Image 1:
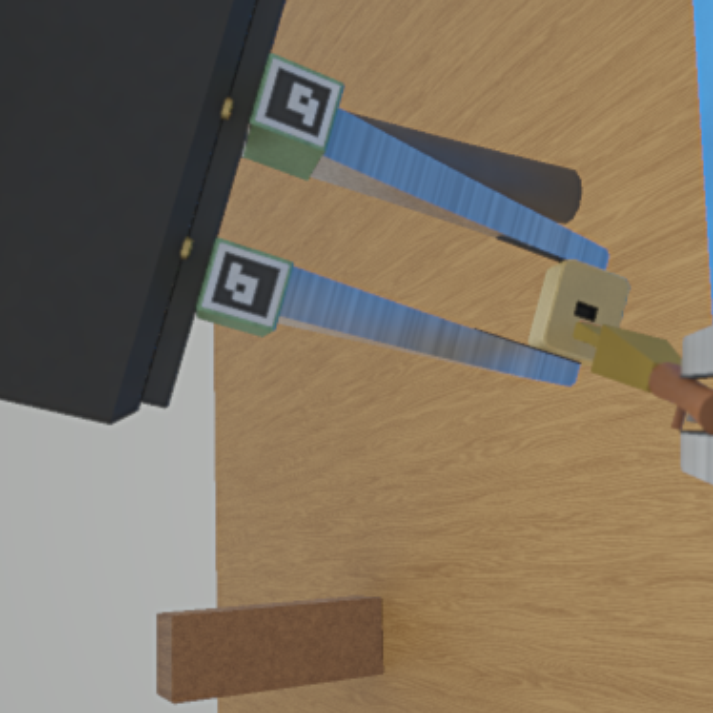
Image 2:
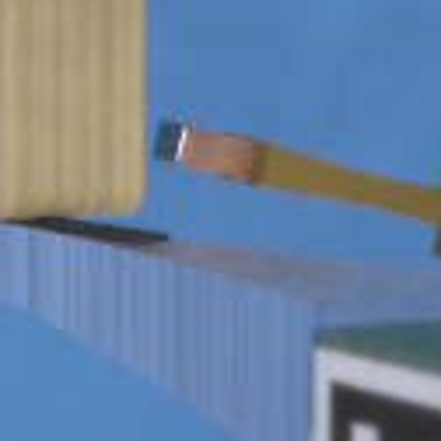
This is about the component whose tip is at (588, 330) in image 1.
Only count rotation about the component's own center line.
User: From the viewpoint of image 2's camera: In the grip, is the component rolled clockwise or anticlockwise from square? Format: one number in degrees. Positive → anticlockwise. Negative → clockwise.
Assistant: +11.2
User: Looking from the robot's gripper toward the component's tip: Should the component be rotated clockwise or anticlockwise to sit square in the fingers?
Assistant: Anticlockwise
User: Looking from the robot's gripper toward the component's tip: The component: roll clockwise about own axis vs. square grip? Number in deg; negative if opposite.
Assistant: +11.2
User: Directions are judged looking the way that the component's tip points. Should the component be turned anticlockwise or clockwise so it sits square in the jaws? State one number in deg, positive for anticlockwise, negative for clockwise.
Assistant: +11.2
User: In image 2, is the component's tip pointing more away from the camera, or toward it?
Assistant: Toward
